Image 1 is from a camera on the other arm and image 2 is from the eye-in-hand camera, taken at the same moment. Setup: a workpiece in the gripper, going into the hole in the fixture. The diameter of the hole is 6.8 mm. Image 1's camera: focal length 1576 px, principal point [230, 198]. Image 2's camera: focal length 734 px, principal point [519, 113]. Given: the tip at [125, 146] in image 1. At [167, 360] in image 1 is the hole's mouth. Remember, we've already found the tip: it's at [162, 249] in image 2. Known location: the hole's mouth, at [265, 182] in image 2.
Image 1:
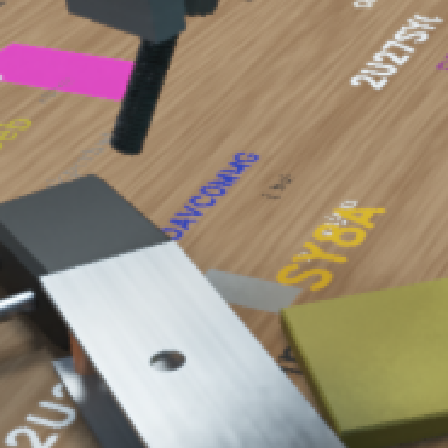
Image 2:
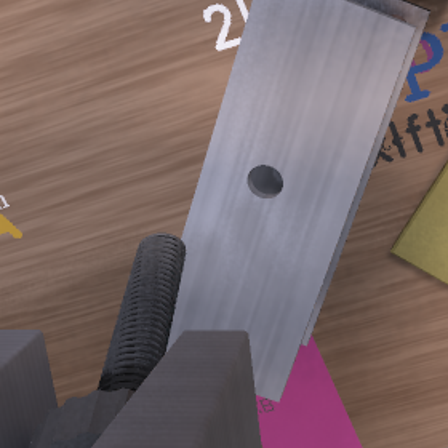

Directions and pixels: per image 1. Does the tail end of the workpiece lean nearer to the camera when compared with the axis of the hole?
yes

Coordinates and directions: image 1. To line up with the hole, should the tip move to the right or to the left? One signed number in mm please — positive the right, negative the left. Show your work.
Tip at [125, 146], hole at [167, 360]
Gap along the axis ≈ 40.4 mm
Pushed straight in, it lands at [146, 345]
Its miss has a component of 19.5 px to the left
Scale that way ≈ 5.61 px/mm
Offset = 19.5 / 5.61 = 3.5 mm
Answer: +3.5

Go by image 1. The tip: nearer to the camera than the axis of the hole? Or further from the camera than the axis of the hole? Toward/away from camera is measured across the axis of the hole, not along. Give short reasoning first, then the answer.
Image 1: tip at [125, 146], hole at [167, 360]
Image 2: tip at [162, 249], hole at [265, 182]
Let g be the gap along the axis, d the offset away from image 1's camera, and s the offset to the right in image 1
s ≈ -3.5 mm
In image 1 it looks 36.2 mm out along the axis: 0.82 g + 0.57 d = 36.2
In image 2 it looks 14.9 mm out along the axis: 0.48 g - 0.87 d - 0.06 s = 14.9
Solving: g = 40.4 mm, d = 5.4 mm
Answer: further
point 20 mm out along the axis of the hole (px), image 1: [158, 264]
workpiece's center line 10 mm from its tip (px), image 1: [141, 95]
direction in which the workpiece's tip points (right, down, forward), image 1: [-0.30, 0.83, 0.47]
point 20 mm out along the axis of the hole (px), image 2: [222, 227]
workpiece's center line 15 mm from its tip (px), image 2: [141, 335]
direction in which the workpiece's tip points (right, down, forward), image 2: [-0.24, -0.51, 0.83]
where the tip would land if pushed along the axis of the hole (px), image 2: [266, 149]
